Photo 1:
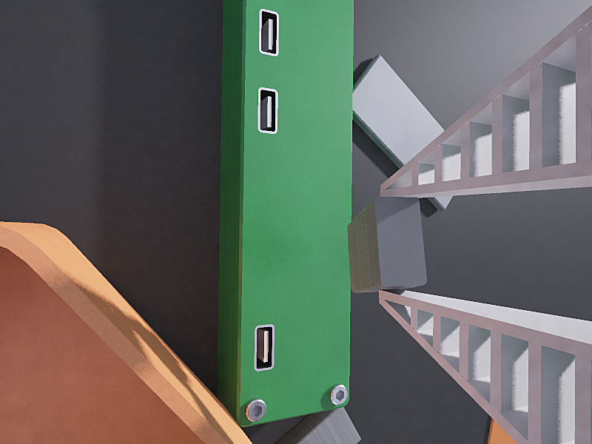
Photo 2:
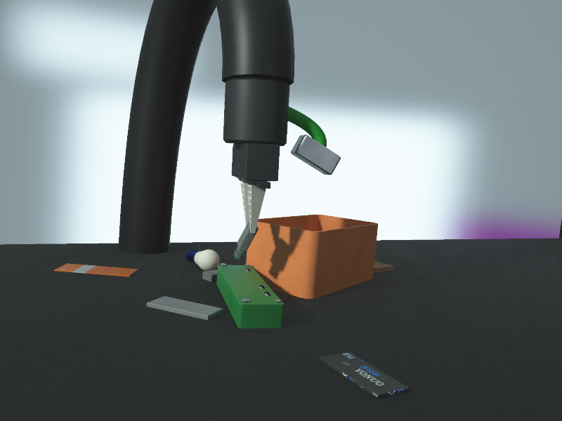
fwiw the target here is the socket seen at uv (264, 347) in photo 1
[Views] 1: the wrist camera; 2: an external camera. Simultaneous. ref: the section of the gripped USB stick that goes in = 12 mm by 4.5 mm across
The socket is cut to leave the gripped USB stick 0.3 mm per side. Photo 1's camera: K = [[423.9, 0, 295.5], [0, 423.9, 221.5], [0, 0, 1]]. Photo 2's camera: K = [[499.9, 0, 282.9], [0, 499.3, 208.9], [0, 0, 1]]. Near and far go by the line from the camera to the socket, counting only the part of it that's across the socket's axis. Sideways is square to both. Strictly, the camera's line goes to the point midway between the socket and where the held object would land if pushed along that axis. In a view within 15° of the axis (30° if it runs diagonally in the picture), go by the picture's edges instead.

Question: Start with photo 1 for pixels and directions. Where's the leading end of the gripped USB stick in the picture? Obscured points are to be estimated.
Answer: [356, 262]
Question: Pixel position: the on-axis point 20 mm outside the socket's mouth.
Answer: [292, 366]
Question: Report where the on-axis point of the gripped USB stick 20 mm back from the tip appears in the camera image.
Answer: [373, 253]
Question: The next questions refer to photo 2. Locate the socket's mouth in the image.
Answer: [248, 269]
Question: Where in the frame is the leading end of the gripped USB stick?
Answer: [236, 257]
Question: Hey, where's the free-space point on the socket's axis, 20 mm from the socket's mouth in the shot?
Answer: [249, 252]
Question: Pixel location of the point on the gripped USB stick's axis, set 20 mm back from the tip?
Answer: [244, 241]
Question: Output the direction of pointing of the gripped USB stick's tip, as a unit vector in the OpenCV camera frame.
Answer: [-0.48, 0.86, 0.17]
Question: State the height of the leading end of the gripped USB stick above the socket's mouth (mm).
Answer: 20
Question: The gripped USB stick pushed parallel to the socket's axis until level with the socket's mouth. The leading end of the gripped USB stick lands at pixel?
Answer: [234, 275]
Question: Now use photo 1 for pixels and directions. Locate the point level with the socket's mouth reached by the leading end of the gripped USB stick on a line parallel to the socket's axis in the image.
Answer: [321, 257]
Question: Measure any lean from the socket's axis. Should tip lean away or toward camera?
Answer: toward
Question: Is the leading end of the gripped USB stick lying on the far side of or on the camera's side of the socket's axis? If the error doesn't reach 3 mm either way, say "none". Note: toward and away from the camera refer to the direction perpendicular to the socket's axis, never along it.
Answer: Far side
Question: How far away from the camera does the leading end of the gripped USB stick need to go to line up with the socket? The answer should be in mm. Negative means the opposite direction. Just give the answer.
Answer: -9
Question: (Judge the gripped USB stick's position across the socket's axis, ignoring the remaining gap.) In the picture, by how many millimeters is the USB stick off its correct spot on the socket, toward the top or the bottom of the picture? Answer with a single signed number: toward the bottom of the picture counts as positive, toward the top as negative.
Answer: -33 mm
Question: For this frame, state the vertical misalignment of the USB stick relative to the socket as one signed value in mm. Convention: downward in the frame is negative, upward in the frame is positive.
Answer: +33 mm
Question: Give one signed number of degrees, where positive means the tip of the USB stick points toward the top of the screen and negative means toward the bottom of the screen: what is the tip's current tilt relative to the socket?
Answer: -2
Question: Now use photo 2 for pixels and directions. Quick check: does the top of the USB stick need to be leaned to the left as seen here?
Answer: Yes.
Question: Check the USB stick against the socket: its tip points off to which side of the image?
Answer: Left
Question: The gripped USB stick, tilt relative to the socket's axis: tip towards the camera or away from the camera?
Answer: Away
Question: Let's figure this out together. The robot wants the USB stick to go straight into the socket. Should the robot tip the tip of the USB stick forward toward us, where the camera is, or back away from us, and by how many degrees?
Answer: Forward toward us, 7 degrees.
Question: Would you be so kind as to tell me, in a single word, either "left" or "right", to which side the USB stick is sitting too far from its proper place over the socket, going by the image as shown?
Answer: left
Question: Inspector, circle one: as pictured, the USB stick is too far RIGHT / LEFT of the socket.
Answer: Left
